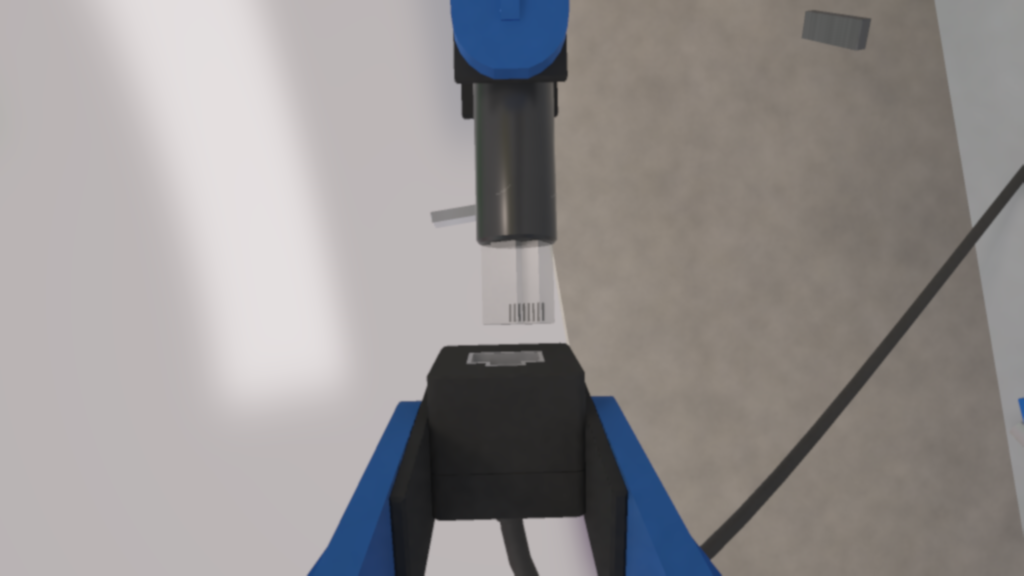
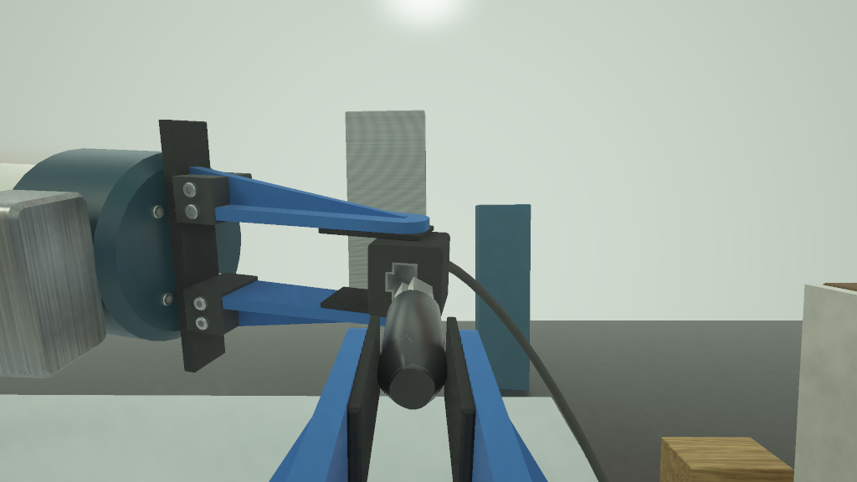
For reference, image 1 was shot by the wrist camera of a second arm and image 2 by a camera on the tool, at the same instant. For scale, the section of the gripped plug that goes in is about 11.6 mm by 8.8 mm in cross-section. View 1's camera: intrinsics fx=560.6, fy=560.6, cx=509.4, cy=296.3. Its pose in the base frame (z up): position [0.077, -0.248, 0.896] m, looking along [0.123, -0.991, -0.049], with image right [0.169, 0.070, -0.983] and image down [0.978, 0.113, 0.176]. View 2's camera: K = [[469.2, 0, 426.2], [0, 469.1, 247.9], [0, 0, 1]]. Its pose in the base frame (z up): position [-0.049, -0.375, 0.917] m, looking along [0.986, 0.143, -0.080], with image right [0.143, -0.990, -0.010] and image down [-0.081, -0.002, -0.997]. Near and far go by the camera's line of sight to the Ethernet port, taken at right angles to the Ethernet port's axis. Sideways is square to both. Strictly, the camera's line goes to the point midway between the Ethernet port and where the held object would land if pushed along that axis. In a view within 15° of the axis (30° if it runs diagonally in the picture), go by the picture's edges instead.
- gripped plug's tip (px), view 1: x=518, y=324
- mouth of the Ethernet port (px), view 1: x=505, y=357
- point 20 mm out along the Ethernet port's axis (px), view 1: x=502, y=244
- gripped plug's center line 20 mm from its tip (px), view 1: x=516, y=217
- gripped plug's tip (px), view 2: x=413, y=296
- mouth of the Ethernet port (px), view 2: x=404, y=282
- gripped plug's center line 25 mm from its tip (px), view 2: x=413, y=328
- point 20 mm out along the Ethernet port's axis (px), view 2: x=391, y=303
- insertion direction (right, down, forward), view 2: [0.14, -0.23, 0.96]
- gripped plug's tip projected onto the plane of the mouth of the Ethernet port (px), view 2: x=416, y=291
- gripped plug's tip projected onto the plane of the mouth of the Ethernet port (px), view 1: x=519, y=352

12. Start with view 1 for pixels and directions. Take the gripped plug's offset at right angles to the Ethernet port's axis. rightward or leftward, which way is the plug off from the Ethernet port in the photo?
rightward

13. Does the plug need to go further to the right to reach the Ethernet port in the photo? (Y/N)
N

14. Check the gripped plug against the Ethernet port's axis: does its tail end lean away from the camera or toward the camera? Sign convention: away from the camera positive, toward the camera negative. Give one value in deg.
9

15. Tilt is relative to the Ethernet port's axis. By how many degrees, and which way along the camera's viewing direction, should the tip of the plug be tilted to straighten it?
9° away from the camera

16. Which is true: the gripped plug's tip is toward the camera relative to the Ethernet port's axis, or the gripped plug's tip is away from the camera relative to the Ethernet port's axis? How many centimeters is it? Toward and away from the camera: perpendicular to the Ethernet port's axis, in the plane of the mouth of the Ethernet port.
away, 0.4 cm

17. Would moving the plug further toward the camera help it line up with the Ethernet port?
Yes

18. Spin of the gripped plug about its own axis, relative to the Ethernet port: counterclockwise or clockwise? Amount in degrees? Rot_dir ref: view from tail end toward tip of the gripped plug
clockwise, 28 degrees

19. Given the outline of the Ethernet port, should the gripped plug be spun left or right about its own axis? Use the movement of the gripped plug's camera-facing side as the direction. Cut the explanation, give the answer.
right

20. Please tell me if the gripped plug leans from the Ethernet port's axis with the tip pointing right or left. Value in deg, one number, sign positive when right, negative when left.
0

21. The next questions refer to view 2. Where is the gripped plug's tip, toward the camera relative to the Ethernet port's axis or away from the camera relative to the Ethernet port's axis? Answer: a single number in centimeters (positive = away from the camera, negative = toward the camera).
0.0
